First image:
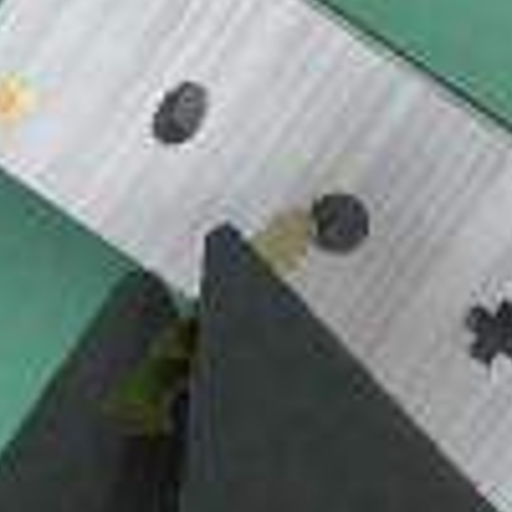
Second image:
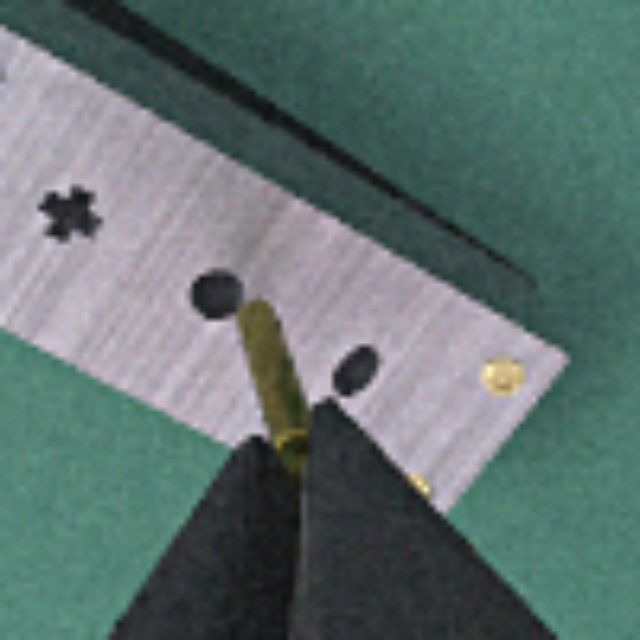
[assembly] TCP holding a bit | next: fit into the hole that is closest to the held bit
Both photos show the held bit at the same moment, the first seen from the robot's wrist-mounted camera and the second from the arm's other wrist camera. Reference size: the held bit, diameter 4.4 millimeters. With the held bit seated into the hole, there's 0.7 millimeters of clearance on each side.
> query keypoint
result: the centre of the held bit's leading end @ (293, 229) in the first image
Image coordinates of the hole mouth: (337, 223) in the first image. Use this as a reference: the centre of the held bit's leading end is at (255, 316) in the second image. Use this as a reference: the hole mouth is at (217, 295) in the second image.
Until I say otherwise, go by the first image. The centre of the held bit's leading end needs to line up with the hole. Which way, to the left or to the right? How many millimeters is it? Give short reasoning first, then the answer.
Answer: Leading end at (293, 229), hole at (337, 223)
Gap along the axis ≈ 5.0 mm
Pushed straight in, it lands at (297, 221)
Its miss has a component of 40.1 px to the left
Scale that way ≈ 10.85 px/mm
Offset = 40.1 / 10.85 = 3.7 mm
Final answer: 3.7 mm right
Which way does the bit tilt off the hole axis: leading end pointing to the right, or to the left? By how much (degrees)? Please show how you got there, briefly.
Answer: Leading end at (293, 229)
50 mm back along its center line: (178, 366)
If it were straight, that would be at (234, 338)
The difference has a component of 56.7 px to the left
At about 15.73 px/mm, that's 56.7 / 15.73 = 3.6 mm
Its rear end leans asin(3.6 / 50) = 4° that way, so its leading end points to the right
Final answer: 4 degrees right
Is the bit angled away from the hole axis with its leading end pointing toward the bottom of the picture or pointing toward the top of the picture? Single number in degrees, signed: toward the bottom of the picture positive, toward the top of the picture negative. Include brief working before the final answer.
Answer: Leading end at (293, 229)
50 mm back along its center line: (178, 366)
If it were straight, that would be at (234, 338)
The difference has a component of 29.0 px toward the bottom of the picture
At about 15.61 px/mm, that's 29.0 / 15.61 = 1.9 mm
Its rear end leans asin(1.9 / 50) = 2° that way, so its leading end points toward the top of the picture
Final answer: -2
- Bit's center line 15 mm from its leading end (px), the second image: (277, 383)
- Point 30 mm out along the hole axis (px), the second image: (231, 447)
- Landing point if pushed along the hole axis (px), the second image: (252, 294)
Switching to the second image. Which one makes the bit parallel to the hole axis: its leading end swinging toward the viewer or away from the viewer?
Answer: Toward
